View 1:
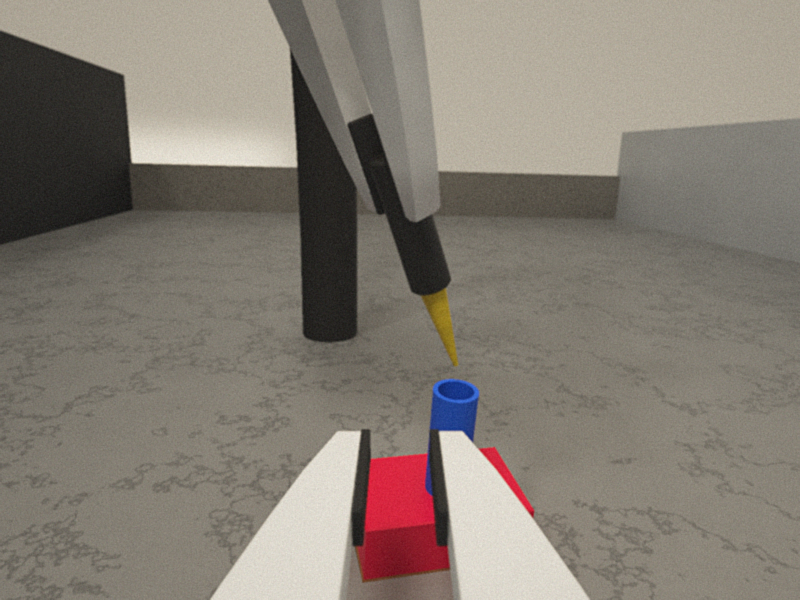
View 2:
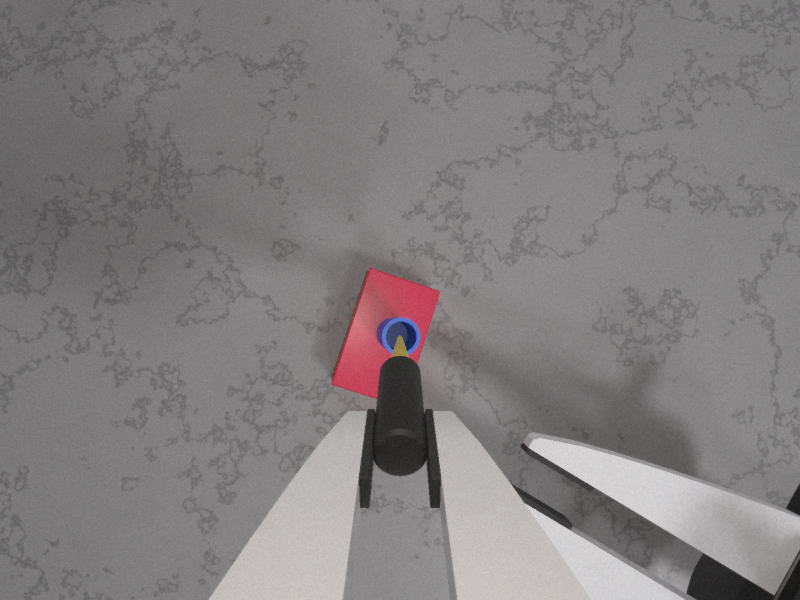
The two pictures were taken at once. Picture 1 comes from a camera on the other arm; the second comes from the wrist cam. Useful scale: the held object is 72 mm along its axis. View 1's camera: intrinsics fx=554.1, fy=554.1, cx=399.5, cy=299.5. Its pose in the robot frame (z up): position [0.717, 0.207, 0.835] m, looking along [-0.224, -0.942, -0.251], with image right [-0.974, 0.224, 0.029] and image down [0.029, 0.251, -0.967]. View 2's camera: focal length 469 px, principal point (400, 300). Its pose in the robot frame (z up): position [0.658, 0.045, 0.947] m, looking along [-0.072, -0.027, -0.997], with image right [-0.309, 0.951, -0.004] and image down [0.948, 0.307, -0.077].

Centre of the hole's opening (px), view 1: (456, 390)
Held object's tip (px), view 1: (455, 364)
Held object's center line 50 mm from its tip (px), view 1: (413, 227)
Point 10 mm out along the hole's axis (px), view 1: (458, 363)
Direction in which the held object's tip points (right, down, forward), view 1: [0.29, 0.86, 0.42]
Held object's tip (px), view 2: (400, 337)
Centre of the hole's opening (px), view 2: (401, 336)
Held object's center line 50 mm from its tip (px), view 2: (400, 406)
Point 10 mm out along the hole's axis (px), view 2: (404, 337)
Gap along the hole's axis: 8.9 mm
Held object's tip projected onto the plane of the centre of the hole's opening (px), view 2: (397, 336)
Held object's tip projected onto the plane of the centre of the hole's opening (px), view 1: (453, 388)

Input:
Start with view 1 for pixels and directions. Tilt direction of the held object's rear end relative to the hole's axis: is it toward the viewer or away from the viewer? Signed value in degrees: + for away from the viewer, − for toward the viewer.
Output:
-8

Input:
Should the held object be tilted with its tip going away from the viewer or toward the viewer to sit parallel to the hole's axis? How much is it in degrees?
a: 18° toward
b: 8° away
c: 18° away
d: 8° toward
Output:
d

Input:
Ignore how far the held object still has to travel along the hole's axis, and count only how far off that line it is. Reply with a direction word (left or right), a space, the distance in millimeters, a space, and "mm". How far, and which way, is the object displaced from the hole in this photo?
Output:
left 0.9 mm

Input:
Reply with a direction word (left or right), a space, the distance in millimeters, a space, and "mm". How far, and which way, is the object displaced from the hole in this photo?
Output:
left 0.9 mm

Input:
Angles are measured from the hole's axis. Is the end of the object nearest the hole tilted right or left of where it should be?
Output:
right

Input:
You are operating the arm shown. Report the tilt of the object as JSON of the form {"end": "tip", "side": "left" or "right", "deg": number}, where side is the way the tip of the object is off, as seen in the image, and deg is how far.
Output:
{"end": "tip", "side": "right", "deg": 19}

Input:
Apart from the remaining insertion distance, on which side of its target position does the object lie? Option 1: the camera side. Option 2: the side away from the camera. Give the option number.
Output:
2

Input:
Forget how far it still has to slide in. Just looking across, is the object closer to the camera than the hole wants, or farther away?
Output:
farther away

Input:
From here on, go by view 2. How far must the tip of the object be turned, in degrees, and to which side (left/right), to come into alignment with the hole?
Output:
6 degrees, left
